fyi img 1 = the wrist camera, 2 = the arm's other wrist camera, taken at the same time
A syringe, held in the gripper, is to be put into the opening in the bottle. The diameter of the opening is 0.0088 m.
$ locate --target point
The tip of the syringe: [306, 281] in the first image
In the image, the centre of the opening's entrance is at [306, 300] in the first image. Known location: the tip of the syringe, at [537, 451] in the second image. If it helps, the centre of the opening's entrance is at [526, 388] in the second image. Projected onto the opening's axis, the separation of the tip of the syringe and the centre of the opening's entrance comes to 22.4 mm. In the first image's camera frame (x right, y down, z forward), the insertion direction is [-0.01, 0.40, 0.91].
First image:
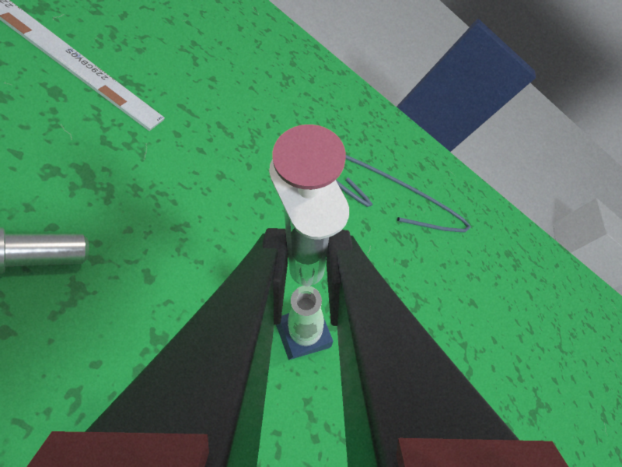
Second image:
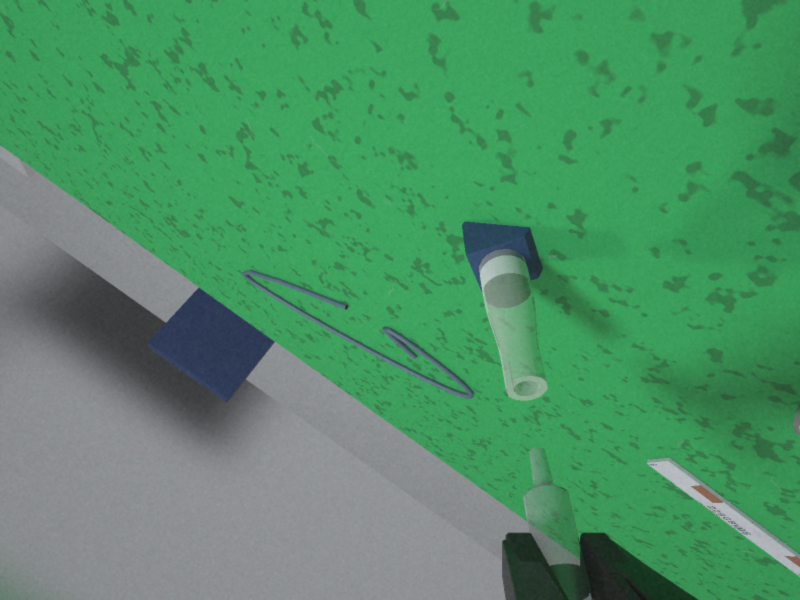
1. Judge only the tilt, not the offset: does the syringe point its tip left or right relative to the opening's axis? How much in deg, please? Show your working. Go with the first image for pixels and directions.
Tip at [306, 281]
50 mm back along its center line: [307, 229]
If it were straight, that would be at [307, 229]
The difference has a component of 0.0 px right
At about 3.37 px/mm, that's 0.0 / 3.37 = 0.0 mm
Its rear end leans asin(0.0 / 50) = 0° that way
Answer: 0°
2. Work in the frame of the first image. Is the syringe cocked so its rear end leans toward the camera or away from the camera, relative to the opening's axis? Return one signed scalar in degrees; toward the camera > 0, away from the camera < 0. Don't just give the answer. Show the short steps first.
Tip at [306, 281]
50 mm back along its center line: [307, 229]
If it were straight, that would be at [307, 229]
The difference has a component of 0.0 px away from the camera
At about 3.07 px/mm, that's 0.0 / 3.07 = 0.0 mm
Its rear end leans asin(0.0 / 50) = 0° that way
Answer: 0
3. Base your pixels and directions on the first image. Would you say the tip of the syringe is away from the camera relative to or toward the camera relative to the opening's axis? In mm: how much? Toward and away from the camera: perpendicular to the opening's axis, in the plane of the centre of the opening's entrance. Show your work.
The first image: tip at [306, 281], opening at [306, 300]
The second image: tip at [537, 451], opening at [526, 388]
Let g be the gap along the axis, d the offset away from the first image's camera, and s the offset to the right in the first image
s ≈ 0.1 mm
In the first image it looks 7.8 mm out along the axis: 0.26 g + 0.97 d = 7.8
In the second image it looks 19.4 mm out along the axis: 0.82 g + 0.56 d - 0.15 s = 19.4
Solving: g = 22.3 mm, d = 2.1 mm
Answer: Away, 2.1 mm
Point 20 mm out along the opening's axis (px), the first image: [306, 287]
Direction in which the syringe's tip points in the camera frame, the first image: [-0.01, 0.40, 0.91]
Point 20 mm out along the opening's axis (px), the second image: [537, 440]
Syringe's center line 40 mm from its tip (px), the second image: [564, 588]
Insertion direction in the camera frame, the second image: [0.00, -0.70, 0.71]
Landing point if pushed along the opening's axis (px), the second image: [525, 392]
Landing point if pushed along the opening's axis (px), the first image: [306, 296]
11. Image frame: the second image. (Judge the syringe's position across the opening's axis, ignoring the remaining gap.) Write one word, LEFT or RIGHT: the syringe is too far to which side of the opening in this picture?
LEFT
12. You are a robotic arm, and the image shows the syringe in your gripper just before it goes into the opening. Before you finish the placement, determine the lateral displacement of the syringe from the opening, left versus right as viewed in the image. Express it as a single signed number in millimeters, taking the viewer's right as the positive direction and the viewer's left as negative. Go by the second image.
-0.6 mm
